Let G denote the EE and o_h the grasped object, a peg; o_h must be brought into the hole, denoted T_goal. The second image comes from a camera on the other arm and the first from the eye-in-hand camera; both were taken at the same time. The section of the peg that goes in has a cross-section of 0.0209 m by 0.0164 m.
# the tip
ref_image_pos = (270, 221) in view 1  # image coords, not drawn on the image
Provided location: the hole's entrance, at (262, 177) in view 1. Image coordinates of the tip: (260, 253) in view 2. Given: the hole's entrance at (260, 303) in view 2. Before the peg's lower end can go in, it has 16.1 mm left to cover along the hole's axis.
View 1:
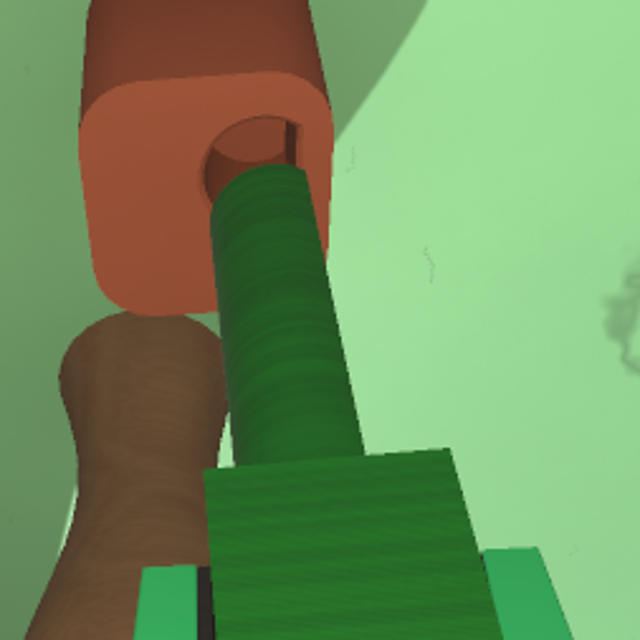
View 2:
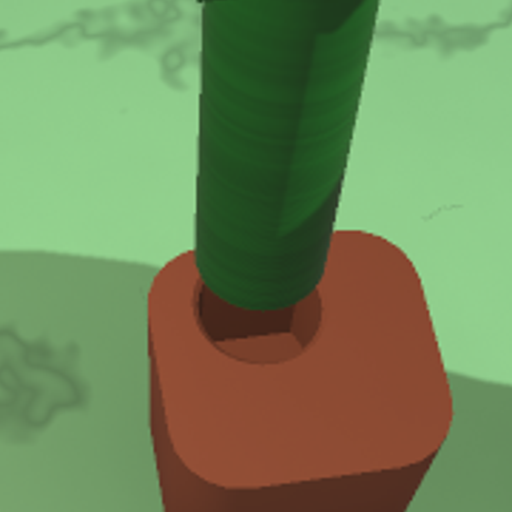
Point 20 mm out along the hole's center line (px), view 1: (270, 240)
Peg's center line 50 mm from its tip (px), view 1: (302, 414)
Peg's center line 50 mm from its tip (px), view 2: (285, 42)
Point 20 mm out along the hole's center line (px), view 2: (270, 241)
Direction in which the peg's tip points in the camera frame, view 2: [0.04, 0.33, 0.94]
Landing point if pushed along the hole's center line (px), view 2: (253, 302)
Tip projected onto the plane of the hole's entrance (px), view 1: (264, 171)

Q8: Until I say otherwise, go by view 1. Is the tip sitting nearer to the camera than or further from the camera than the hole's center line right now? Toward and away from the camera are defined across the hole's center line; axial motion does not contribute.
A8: Nearer

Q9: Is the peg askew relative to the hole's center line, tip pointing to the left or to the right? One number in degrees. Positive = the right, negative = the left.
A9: -1.2

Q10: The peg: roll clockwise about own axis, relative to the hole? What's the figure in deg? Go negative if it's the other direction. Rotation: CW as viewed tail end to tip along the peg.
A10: -1.3

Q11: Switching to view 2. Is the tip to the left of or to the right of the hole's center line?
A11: Left

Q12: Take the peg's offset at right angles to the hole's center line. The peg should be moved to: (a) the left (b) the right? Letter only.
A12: b
